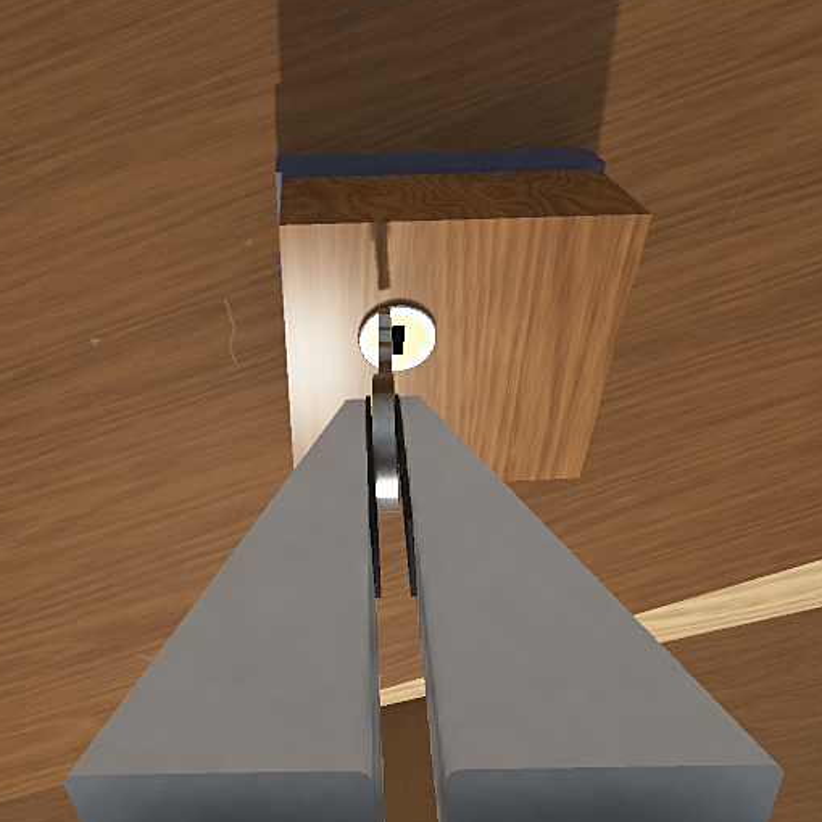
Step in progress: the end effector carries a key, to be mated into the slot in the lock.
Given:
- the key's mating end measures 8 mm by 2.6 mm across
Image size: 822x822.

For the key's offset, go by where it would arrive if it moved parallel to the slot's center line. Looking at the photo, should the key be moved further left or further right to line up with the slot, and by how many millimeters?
Further right, 1.4 mm
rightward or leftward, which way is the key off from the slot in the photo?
leftward
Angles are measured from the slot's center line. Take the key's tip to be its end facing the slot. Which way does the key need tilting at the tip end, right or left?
Left
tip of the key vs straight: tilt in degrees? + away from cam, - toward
-4°
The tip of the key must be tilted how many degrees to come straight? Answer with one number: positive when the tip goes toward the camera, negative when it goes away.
-4°
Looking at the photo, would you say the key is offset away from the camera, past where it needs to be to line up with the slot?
No
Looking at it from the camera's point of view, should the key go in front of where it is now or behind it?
behind
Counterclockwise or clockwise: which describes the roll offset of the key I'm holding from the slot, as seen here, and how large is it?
Counterclockwise, 5°.
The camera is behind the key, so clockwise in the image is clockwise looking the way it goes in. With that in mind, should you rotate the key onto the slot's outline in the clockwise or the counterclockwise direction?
Rotate it in the clockwise direction.
